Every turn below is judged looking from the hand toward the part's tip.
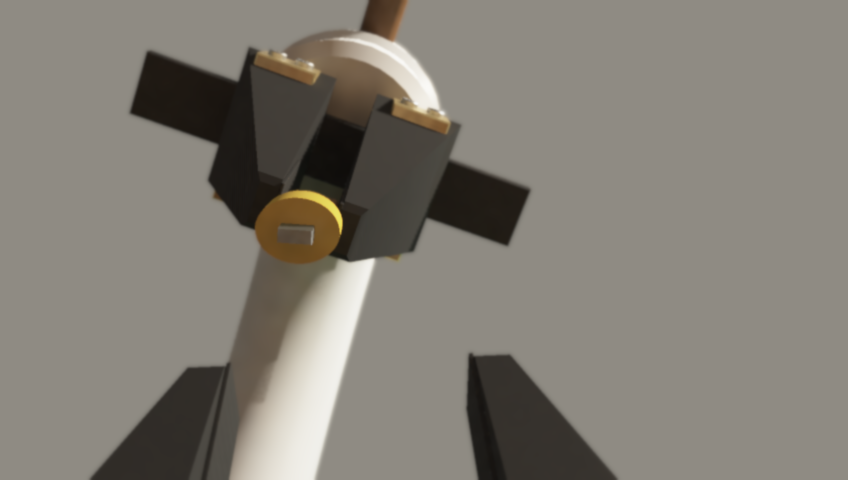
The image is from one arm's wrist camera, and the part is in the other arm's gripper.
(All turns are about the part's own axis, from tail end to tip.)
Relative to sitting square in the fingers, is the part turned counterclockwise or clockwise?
clockwise
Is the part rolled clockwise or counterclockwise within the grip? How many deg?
clockwise, 15.4°
